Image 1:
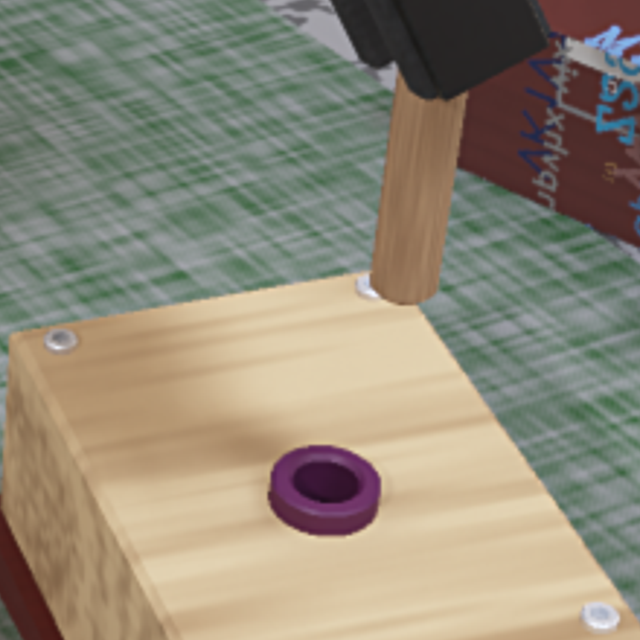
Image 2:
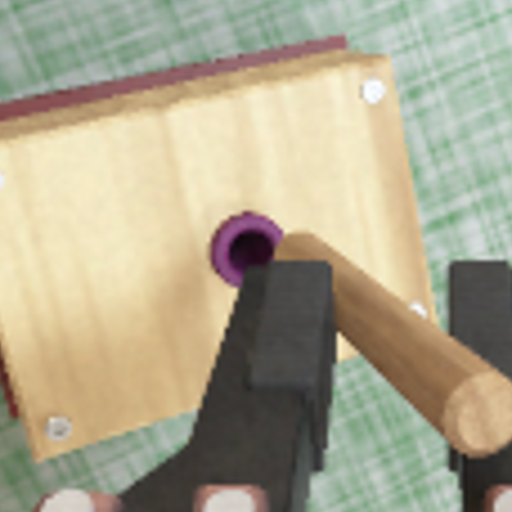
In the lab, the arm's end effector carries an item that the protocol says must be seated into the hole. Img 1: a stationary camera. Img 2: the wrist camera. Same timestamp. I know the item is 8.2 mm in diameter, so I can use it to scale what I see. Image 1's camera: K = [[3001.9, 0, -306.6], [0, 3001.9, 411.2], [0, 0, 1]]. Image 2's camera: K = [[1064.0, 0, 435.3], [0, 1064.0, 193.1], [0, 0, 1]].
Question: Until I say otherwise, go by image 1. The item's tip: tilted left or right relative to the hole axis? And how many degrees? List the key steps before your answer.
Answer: Tip at (402, 291)
20 mm back along its center line: (422, 152)
If it were straight, that would be at (423, 156)
The difference has a component of 2.0 px left
At about 8.68 px/mm, that's 2.0 / 8.68 = 0.2 mm
Its rear end leans asin(0.2 / 20) = 1° that way, so its tip points right
=> Right, 1°
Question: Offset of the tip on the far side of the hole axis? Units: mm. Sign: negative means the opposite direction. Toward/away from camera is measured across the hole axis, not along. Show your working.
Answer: Image 1: tip at (402, 291), hole at (326, 478)
Image 2: tip at (298, 254), hole at (252, 253)
Let g be the gap along the axis, d the offset away from image 1's camera, and s the offset to the right in image 1
s ≈ 5.8 mm
In image 1 it looks 23.9 mm out along the axis: 0.76 g + 0.65 d - 0.01 s = 23.9
In image 2 it looks 5.6 mm out along the axis: 0.33 g - 0.85 d - 0.41 s = 5.6
Solving: g = 29.7 mm, d = 2.1 mm
=> +2.1
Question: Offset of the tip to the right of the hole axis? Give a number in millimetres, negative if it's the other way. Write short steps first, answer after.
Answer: Tip at (402, 291), hole at (326, 478)
Gap along the axis ≈ 29.7 mm
Pushed straight in, it lands at (373, 475)
Its miss has a component of 46.2 px right
Scale that way ≈ 7.96 px/mm
Offset = 46.2 / 7.96 = 5.8 mm
=> +5.8
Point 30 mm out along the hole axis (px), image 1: (353, 292)
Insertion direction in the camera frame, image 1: [0.03, 0.77, 0.64]
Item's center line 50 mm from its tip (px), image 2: (405, 347)
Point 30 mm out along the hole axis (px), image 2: (300, 293)
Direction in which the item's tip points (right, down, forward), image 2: [-0.36, -0.16, 0.92]
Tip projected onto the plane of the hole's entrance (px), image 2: (250, 220)
